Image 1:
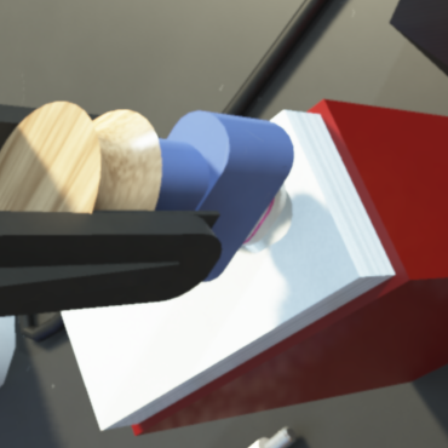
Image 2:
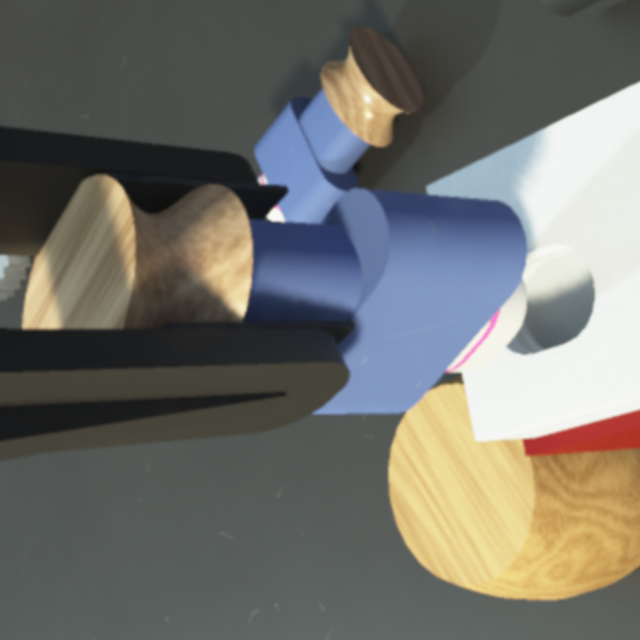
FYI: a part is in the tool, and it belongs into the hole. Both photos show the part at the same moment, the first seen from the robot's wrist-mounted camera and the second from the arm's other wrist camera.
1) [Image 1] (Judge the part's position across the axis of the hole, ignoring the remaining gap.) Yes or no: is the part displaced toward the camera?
Yes

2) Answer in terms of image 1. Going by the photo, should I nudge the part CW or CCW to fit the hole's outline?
Nudge it 23° CW.

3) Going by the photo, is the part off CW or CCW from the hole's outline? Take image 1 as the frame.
It's off 23° CCW.

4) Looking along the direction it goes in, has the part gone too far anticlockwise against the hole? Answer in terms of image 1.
Yes

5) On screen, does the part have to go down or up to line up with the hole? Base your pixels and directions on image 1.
Down

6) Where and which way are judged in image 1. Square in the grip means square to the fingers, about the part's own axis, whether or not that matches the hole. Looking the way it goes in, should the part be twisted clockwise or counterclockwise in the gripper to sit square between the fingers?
It should be twisted clockwise in the gripper.

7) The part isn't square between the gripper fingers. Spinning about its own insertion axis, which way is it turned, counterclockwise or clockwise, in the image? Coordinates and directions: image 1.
counterclockwise

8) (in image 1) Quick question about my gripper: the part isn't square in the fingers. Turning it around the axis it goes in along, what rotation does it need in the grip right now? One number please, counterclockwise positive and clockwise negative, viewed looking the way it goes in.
-4°

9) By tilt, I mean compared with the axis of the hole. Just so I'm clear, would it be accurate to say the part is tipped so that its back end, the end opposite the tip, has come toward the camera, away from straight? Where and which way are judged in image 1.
Yes

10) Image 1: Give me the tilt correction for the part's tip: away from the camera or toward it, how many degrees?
Toward the camera, 6°
